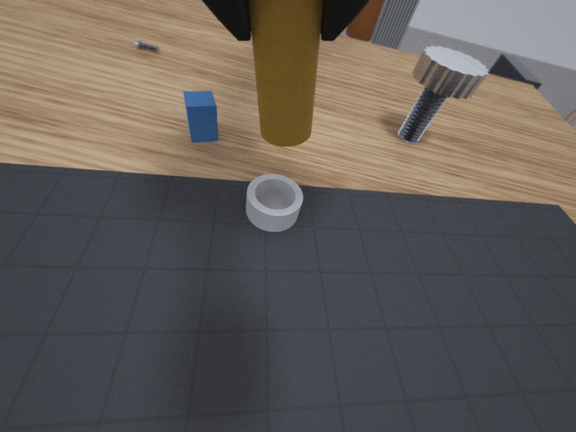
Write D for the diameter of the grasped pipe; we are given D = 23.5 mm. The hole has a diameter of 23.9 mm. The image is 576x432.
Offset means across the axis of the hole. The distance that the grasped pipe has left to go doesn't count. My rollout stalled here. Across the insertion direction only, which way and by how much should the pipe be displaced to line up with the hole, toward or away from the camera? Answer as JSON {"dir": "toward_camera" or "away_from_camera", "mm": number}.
{"dir": "toward_camera", "mm": 1.2}

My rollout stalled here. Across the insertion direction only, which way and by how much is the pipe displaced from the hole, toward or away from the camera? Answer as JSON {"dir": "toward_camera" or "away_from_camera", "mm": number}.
{"dir": "away_from_camera", "mm": 1.2}

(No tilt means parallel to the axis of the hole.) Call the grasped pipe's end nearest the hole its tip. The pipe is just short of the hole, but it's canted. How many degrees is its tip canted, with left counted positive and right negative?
-9.3°

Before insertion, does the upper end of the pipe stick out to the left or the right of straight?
left
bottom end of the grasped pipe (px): [285, 130]
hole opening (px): [275, 193]
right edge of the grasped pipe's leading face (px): [311, 132]
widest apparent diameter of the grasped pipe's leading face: 51 px
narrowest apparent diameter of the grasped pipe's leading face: 31 px
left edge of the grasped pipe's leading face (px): [260, 128]
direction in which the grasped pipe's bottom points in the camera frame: [0.00, 0.60, 0.80]

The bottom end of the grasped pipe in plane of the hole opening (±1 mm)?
no
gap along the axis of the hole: 41.4 mm
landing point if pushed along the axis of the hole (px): [274, 191]
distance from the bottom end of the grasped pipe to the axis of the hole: 1.5 mm
